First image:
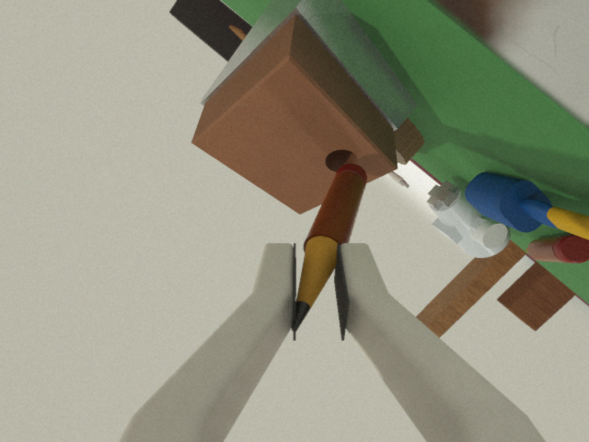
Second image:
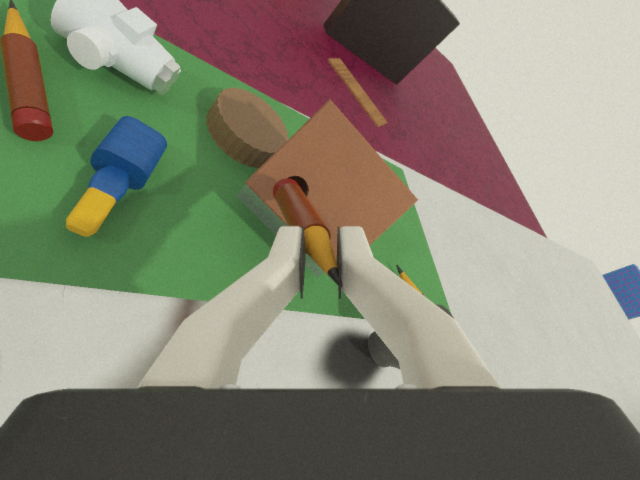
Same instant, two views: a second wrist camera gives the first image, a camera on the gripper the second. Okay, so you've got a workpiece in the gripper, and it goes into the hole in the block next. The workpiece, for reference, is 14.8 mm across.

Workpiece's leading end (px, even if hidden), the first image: (351,176)
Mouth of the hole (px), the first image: (341,161)
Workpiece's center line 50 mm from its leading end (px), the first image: (327,241)
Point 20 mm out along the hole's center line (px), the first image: (341,194)
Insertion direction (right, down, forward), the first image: [0.07, -0.84, 0.54]
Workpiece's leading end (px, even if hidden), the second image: (285,190)
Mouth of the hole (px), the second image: (294,189)
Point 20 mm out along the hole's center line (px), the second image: (294,190)
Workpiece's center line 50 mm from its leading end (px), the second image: (310,233)
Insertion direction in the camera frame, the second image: [-0.07, -0.17, 0.98]
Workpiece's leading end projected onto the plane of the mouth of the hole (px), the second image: (286,189)
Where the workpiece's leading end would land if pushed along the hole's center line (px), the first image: (351,162)
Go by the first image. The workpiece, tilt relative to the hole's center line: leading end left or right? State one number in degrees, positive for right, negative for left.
11
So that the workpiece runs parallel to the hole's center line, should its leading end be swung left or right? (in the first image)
Left
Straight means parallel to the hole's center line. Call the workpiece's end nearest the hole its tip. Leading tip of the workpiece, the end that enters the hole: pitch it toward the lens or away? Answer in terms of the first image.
Toward the lens
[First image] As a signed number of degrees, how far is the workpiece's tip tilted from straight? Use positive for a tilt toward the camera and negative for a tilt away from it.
-22°
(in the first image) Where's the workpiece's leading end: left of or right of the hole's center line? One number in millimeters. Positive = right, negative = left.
4.8
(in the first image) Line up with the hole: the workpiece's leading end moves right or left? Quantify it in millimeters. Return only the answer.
Left, 4.8 mm
